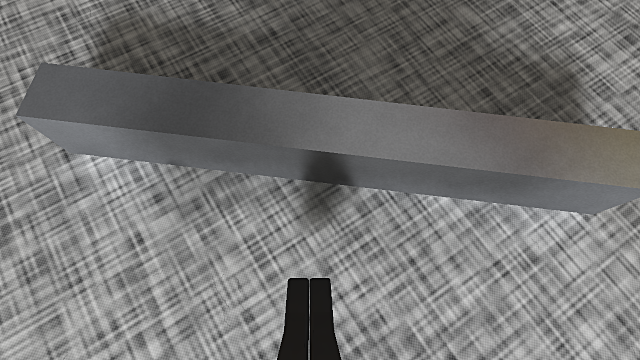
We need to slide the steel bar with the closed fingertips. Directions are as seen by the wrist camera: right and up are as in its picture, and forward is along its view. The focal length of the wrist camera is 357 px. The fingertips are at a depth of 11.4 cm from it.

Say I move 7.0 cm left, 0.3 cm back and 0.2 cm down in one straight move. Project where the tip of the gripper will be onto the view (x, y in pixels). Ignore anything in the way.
(83, 298)

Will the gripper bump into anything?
No

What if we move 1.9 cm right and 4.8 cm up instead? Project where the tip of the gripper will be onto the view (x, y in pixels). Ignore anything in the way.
(370, 139)

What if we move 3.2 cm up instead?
(309, 187)
